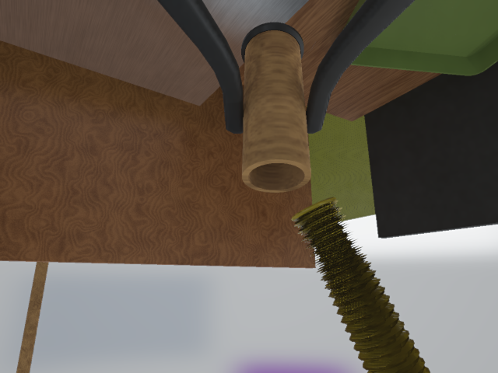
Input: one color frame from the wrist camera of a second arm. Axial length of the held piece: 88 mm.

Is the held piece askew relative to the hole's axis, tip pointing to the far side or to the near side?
near side
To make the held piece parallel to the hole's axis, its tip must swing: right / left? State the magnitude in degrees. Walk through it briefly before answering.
Tip at [312, 207]
30 mm back along its center line: [360, 299]
If it were straight, that would be at [321, 308]
The difference has a component of 42.3 px right
At about 3.65 px/mm, that's 42.3 / 3.65 = 11.6 mm
Its rear end leans asin(11.6 / 30) = 23° that way, so its tip points left
Final answer: right, 23°
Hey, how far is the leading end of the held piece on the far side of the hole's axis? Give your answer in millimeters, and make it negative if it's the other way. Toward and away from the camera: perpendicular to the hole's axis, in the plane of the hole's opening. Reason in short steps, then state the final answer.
Tip at [312, 207], hole at [276, 177]
Gap along the axis ≈ 7.6 mm
Pushed straight in, it lands at [310, 186]
Its miss has a component of 10.7 px to the far side
Scale that way ≈ 1.46 px/mm
Offset = 10.7 / 1.46 = 7.3 mm
Final answer: 7.3
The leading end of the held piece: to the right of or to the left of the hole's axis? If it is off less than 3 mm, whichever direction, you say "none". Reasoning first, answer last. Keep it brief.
Tip at [312, 207], hole at [276, 177]
Gap along the axis ≈ 7.6 mm
Pushed straight in, it lands at [310, 186]
Its miss has a component of 34.1 px right
Scale that way ≈ 3.17 px/mm
Offset = 34.1 / 3.17 = 10.8 mm
Final answer: right
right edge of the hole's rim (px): [304, 175]
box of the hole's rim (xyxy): [248, 163, 304, 190]
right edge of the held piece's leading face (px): [333, 197]
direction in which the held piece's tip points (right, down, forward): [-0.41, -0.88, 0.26]
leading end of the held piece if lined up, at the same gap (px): [276, 199]
